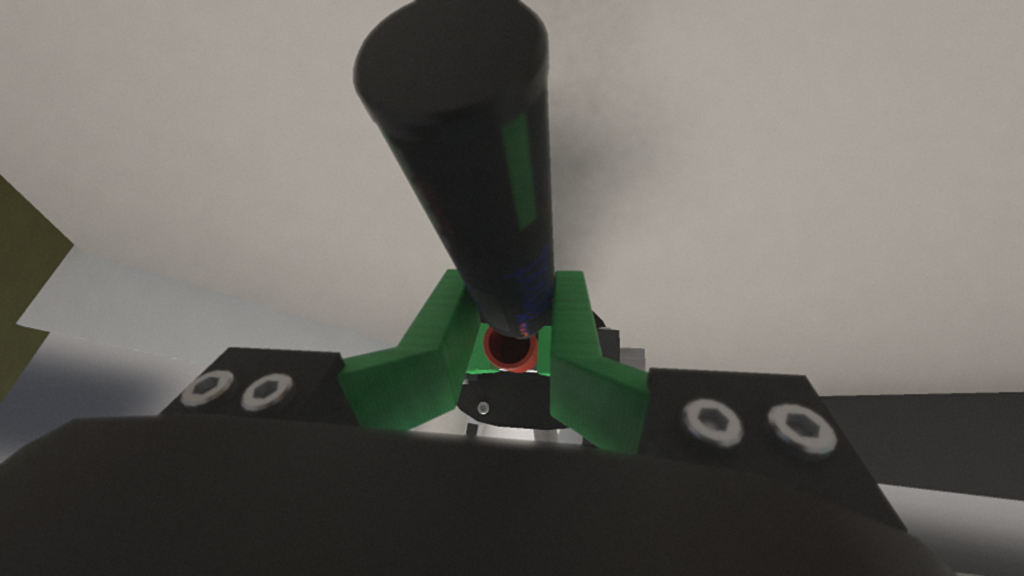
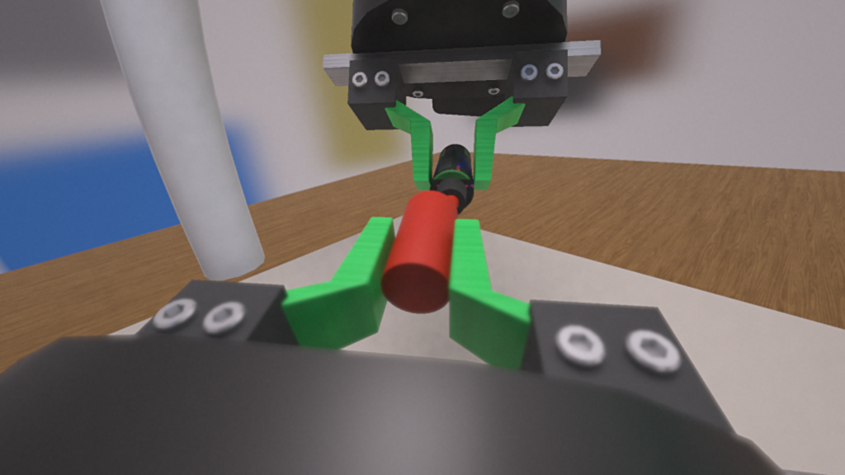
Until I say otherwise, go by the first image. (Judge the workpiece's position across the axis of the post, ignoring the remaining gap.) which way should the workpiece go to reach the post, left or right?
right
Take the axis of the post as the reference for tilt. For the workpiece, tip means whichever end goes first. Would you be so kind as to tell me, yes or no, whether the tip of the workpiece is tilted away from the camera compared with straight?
No
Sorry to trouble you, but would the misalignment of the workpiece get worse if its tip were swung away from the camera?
No
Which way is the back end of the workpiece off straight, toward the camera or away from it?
Away from the camera, by 10°.
